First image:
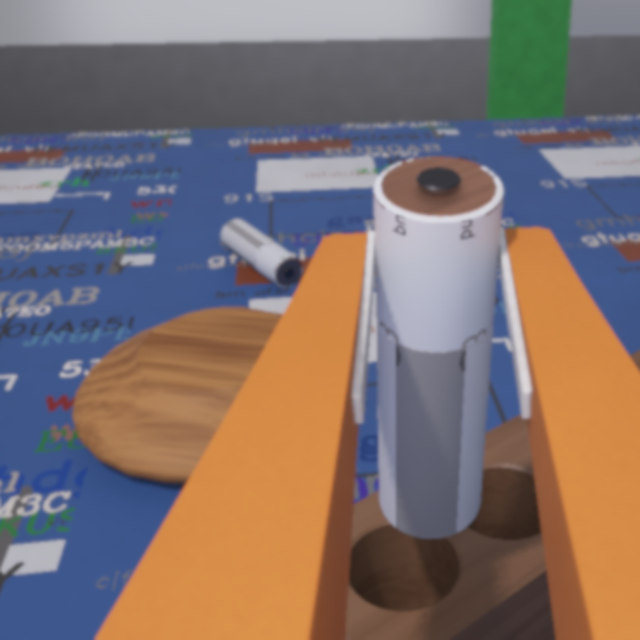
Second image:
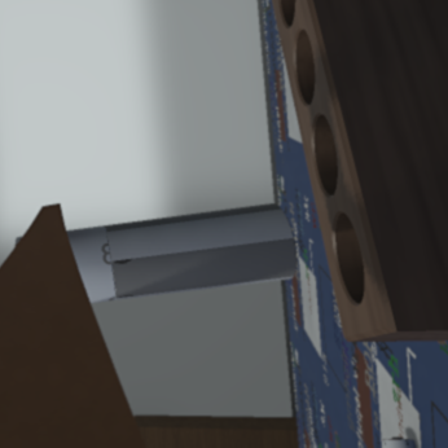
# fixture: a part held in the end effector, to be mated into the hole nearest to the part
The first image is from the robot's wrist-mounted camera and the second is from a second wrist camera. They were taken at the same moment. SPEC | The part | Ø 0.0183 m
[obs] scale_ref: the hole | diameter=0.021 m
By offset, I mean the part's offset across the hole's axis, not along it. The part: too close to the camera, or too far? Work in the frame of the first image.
Too far
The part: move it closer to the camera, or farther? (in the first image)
Closer
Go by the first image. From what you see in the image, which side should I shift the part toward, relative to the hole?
The left
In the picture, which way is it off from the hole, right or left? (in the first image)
right
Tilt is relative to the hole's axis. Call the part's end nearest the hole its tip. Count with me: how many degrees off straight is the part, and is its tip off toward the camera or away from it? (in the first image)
9 degrees, away from the camera.
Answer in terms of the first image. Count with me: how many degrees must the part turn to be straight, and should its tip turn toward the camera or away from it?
9 degrees, toward the camera.
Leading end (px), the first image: [430, 496]
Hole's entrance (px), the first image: [403, 562]
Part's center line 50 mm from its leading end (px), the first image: [436, 271]
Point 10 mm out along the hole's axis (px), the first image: [403, 519]
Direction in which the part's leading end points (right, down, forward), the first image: [-0.02, 0.86, 0.50]
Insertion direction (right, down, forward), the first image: [-0.02, 0.93, 0.36]
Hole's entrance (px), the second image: [347, 257]
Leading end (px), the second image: [282, 240]
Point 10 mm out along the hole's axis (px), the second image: [301, 259]
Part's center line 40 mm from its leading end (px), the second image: [118, 260]
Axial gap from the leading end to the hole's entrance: 14.0 mm
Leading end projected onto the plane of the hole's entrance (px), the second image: [344, 236]
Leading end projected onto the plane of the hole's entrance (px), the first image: [428, 556]
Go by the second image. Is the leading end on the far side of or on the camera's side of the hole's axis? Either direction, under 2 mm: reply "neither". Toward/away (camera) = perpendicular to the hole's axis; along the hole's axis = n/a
neither
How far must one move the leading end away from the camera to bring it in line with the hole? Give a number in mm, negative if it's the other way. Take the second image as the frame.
1.1
